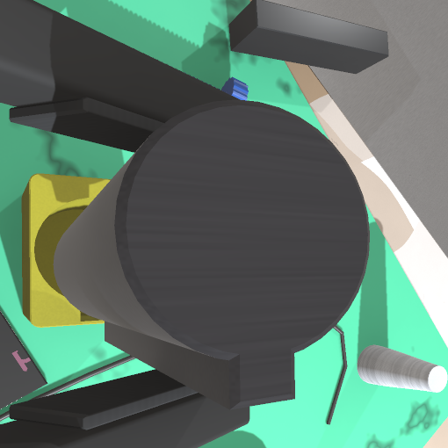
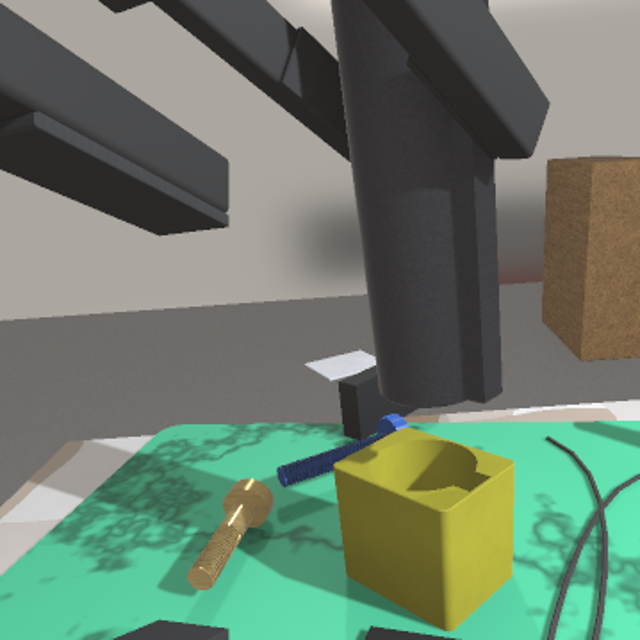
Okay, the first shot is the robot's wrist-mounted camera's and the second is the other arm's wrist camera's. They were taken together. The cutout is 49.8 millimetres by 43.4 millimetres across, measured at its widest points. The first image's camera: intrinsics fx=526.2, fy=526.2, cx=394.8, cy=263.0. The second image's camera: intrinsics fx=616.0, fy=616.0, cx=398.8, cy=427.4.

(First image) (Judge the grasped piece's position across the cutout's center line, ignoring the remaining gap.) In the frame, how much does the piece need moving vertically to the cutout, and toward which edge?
6.1 mm, toward the top edge

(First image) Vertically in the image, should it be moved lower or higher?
Higher

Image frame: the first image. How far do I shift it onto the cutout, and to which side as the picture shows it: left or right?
1.9 mm to the left

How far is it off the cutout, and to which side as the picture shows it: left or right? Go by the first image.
1.9 mm to the right

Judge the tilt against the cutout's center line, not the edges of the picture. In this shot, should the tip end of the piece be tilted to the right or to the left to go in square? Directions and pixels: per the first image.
It should be tilted to the left.

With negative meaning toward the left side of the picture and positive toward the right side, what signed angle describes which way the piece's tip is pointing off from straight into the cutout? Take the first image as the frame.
+2°
